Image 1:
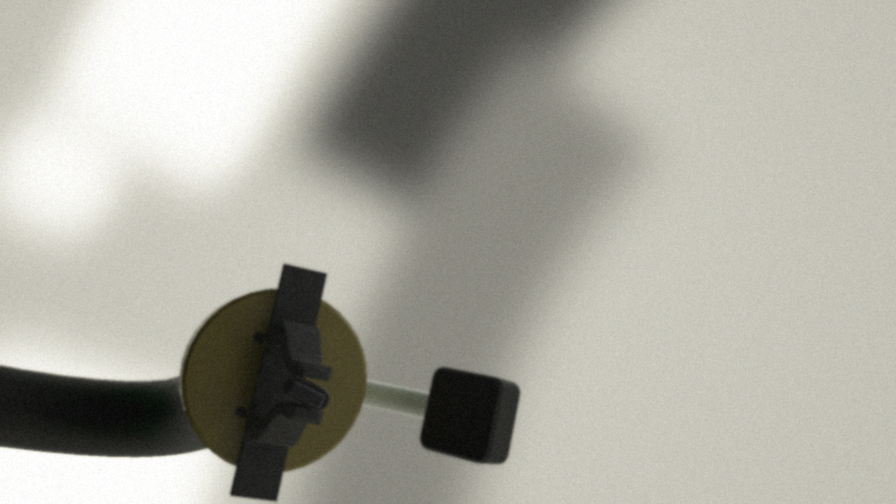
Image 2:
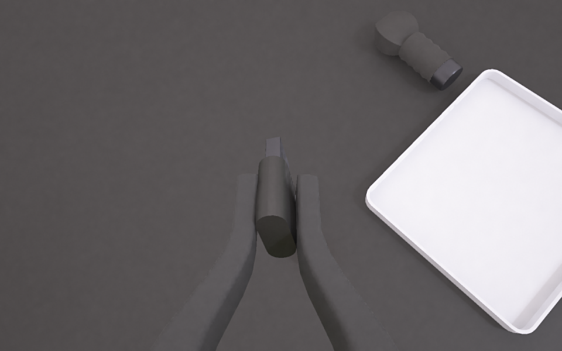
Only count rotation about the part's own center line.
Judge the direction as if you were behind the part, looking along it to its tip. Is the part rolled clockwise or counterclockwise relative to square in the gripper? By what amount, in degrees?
15° counterclockwise

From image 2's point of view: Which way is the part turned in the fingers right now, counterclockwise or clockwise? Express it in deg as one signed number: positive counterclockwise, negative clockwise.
15
